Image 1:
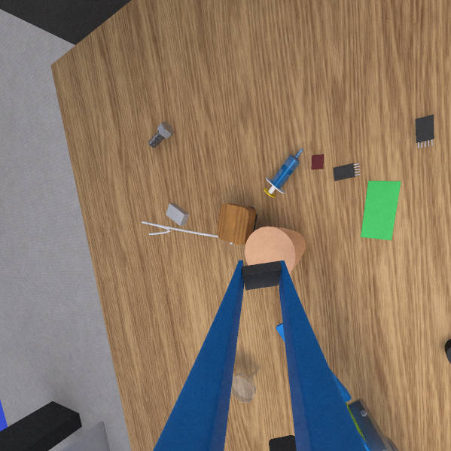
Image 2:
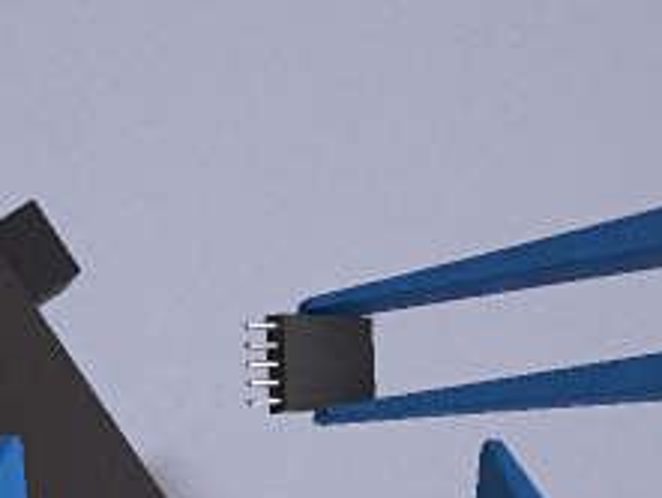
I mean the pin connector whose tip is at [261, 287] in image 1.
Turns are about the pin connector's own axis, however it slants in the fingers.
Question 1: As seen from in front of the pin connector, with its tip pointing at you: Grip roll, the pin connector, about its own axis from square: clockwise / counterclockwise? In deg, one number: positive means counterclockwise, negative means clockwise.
-9
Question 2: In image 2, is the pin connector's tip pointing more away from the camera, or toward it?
Toward
